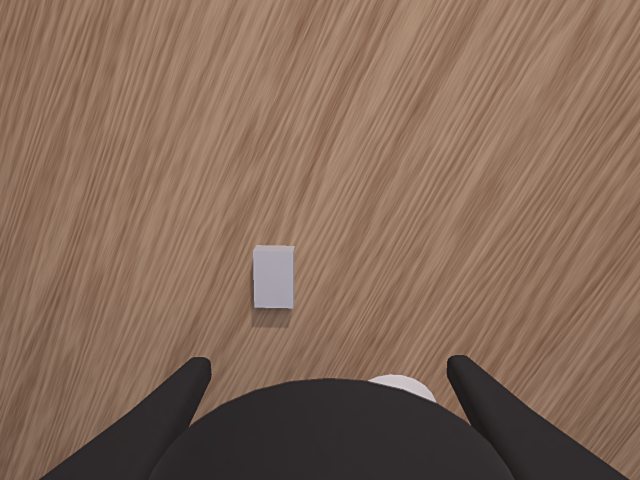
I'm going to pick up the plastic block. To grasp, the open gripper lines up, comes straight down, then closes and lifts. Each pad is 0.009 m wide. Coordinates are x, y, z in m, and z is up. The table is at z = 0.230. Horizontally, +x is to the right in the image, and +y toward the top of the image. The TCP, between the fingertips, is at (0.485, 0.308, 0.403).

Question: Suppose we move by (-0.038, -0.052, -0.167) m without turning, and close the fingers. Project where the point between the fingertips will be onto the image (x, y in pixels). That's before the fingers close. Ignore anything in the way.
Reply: (275, 307)

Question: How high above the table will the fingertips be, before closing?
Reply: 0.006 m

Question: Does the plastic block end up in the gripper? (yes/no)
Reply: no
